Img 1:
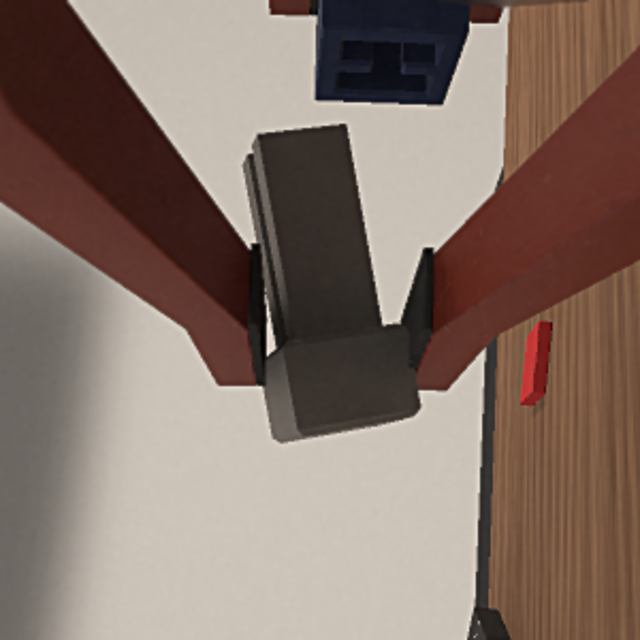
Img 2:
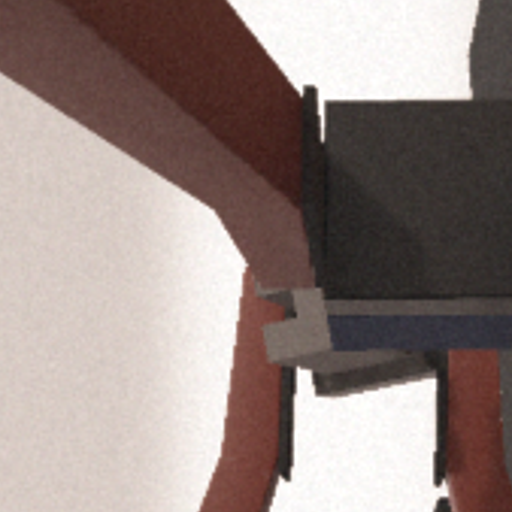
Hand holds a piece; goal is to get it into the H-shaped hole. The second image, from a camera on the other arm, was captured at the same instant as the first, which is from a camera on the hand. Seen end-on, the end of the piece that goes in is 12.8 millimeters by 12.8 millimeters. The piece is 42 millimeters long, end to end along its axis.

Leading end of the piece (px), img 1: [292, 144]
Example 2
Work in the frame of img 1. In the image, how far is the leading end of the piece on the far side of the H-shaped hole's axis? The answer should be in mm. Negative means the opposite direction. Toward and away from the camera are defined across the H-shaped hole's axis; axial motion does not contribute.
-1.9
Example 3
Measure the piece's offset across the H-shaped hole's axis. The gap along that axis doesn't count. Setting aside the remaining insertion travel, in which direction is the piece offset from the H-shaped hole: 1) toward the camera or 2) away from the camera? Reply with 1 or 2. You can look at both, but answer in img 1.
1
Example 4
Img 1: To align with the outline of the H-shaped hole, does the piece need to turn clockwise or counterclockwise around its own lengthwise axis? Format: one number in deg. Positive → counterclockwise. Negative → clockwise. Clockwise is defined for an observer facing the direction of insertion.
10
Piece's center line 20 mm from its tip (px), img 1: [317, 282]
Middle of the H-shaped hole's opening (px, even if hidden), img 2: [421, 264]
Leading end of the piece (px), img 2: [308, 300]
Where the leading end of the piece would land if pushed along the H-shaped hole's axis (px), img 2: [303, 273]
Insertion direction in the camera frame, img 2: [-0.01, -0.13, -0.99]
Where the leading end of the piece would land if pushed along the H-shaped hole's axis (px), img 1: [294, 62]
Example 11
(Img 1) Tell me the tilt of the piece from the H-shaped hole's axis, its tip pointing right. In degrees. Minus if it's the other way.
-12
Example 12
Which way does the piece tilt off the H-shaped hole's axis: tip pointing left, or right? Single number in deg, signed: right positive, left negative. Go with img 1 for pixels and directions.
-12
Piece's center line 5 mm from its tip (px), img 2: [318, 304]
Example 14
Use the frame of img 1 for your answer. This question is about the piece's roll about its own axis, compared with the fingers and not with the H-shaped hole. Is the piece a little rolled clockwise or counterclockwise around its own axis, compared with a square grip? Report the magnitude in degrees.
13° clockwise
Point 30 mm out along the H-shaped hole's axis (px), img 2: [415, 324]
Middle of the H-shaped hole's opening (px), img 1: [386, 70]
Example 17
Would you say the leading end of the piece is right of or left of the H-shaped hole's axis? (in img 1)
Left
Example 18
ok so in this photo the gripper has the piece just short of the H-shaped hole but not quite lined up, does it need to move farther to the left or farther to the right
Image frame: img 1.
farther to the right
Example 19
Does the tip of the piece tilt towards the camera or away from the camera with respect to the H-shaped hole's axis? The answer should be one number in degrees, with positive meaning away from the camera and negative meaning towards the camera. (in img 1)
-9
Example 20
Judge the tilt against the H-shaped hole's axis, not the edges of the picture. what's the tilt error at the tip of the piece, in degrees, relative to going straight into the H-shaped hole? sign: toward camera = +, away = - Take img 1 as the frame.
+9°
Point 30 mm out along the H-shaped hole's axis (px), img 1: [383, 269]
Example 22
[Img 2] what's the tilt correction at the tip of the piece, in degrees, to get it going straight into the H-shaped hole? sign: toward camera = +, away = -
-7°
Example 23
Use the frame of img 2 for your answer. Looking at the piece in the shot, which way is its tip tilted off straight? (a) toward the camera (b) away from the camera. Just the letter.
a
